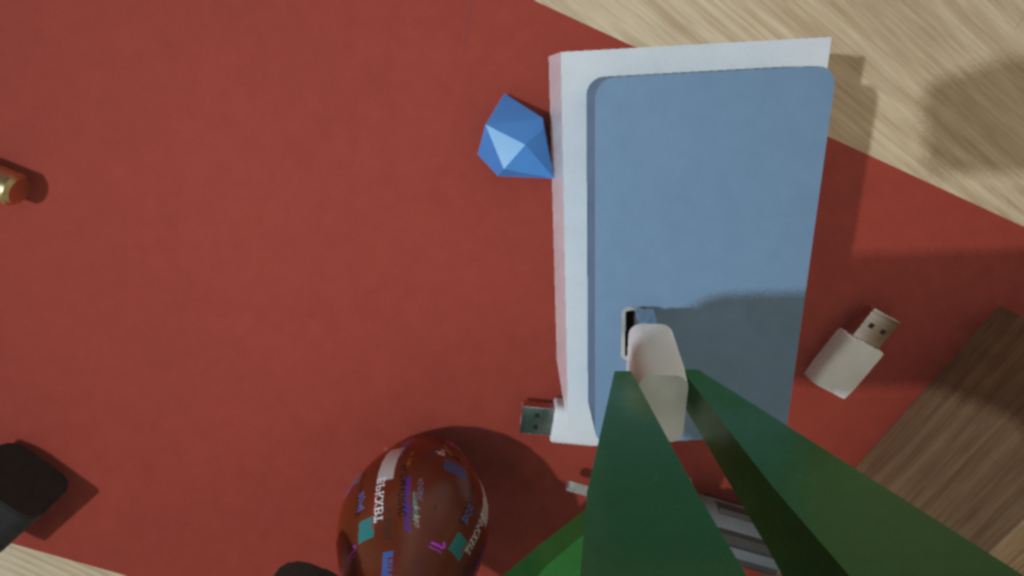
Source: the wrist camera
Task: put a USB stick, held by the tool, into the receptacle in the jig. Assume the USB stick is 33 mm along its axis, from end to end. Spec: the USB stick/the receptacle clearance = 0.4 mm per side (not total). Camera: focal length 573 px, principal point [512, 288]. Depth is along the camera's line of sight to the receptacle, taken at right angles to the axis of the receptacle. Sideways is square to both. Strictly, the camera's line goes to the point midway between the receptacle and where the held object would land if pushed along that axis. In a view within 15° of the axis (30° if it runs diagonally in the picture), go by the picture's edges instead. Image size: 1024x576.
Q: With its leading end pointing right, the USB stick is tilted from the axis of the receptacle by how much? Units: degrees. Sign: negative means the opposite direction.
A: +7
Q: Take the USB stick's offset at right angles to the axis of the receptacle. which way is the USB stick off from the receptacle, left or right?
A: right
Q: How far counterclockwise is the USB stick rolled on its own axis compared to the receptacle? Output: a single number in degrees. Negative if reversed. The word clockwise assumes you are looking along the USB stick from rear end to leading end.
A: -2
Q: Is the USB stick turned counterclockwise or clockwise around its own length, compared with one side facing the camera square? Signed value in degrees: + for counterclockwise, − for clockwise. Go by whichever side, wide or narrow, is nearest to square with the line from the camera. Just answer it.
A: -15
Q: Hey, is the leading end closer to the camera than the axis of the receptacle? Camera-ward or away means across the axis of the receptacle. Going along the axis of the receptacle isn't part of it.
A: yes
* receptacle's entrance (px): [635, 333]
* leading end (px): [642, 330]
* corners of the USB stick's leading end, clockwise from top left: [635, 308], [653, 308], [650, 351], [632, 350]
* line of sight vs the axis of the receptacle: 28 degrees
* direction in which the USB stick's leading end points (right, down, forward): [0.10, -0.40, 0.91]
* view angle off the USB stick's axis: 28 degrees
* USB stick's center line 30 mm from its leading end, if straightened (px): [675, 393]
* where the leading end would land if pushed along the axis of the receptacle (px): [641, 327]
